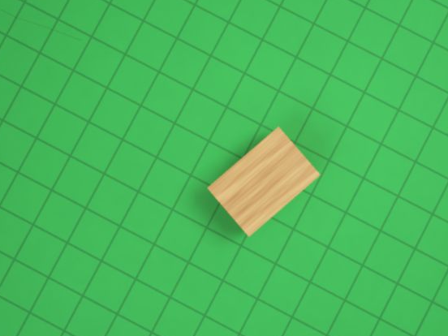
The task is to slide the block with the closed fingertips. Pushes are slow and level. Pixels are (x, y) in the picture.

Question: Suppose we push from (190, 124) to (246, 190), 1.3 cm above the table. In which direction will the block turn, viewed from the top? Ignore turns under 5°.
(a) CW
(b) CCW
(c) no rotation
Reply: b
